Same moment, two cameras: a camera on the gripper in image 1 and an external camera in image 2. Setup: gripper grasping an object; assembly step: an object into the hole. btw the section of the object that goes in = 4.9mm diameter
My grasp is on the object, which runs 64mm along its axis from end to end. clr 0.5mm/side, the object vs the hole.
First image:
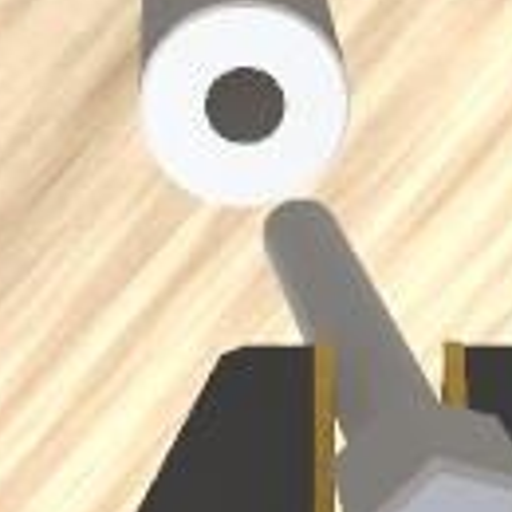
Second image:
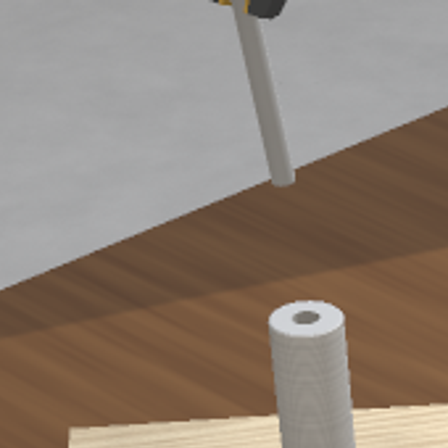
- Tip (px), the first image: x=300, y=236
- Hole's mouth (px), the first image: x=245, y=105
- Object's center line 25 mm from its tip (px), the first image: x=348, y=331
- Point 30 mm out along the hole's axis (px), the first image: x=259, y=227
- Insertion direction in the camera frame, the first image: [-0.05, -0.24, 0.97]
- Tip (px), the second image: x=283, y=180
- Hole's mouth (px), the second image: x=305, y=317
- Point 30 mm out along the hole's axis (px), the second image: x=292, y=187
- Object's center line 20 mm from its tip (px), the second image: x=264, y=92
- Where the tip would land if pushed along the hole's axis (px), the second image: x=297, y=313
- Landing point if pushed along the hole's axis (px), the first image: x=280, y=110
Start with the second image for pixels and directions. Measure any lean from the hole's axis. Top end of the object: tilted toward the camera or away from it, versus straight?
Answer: Toward
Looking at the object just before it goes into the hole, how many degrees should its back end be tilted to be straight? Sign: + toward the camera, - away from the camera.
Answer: -2°
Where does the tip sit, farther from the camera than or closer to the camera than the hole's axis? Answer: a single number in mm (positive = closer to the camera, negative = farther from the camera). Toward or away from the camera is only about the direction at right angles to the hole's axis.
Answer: -2
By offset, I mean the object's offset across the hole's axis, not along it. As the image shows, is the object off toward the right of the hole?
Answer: No
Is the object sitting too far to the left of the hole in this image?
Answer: Yes
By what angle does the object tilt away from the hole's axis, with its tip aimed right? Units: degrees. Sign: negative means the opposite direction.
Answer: 6
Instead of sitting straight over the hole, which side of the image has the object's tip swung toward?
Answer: Right
